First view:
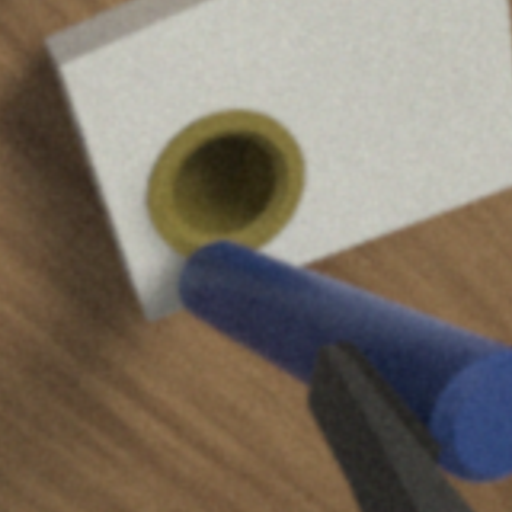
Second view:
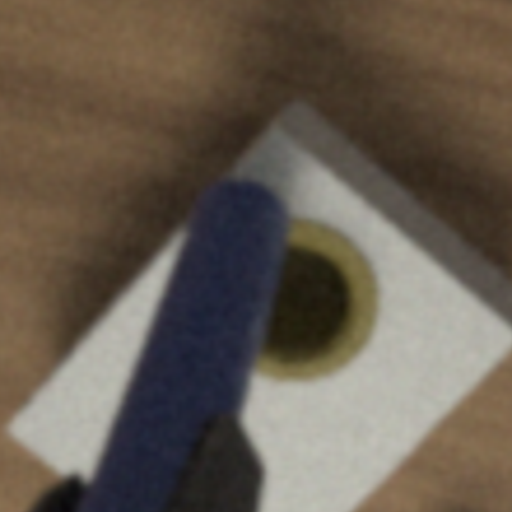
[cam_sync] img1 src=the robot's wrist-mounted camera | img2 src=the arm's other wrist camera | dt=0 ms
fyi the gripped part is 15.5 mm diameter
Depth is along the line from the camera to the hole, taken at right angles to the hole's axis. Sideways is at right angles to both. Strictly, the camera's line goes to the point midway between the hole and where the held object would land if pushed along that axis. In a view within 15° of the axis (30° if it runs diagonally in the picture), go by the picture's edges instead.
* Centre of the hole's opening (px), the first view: [226, 190]
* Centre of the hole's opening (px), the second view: [292, 302]
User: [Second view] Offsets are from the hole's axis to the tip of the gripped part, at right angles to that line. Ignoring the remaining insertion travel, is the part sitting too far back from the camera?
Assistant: No.
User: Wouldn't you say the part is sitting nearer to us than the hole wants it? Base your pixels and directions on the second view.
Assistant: Yes
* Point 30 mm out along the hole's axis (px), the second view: [264, 378]
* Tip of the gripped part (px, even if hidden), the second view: [243, 215]
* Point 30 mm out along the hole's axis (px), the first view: [281, 254]
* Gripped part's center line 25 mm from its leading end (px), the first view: [276, 310]
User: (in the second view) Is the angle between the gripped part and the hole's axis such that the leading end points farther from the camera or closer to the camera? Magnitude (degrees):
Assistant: 12.8° closer
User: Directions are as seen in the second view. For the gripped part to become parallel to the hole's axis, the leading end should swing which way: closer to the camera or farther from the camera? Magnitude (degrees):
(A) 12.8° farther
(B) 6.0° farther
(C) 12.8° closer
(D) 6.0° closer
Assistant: A
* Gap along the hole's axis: 1.6 mm
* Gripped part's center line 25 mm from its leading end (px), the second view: [215, 305]
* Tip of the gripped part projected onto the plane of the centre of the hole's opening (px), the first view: [212, 276]
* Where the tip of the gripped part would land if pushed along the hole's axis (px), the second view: [245, 212]
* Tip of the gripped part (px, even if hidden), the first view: [214, 280]
